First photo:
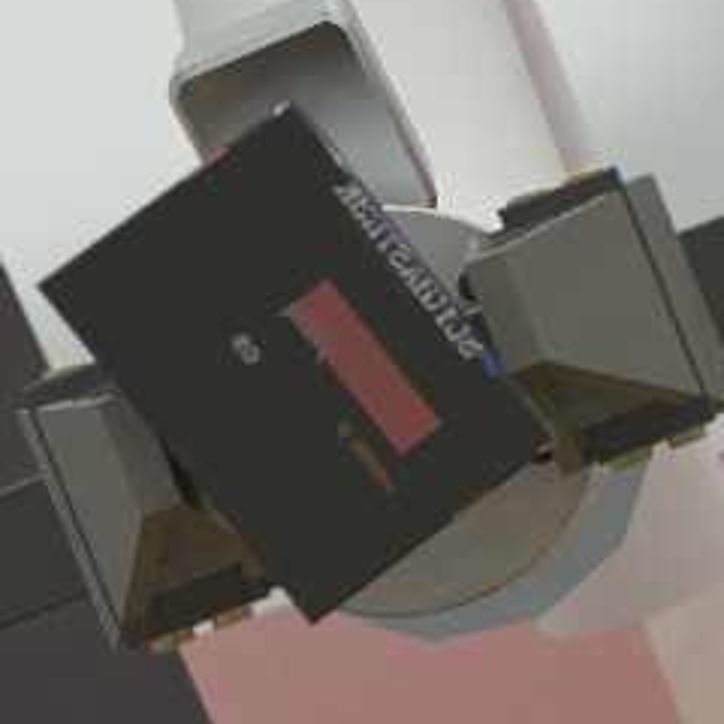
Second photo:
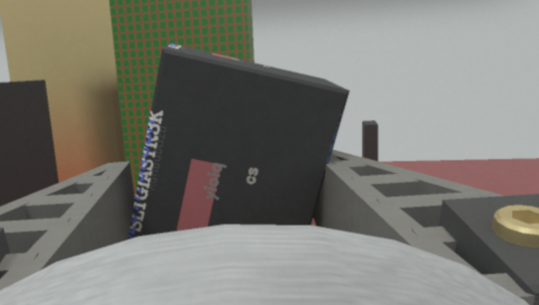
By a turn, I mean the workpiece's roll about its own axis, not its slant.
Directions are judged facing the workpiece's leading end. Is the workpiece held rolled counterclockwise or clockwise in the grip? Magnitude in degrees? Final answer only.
16° counterclockwise
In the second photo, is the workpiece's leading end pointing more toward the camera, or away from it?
away
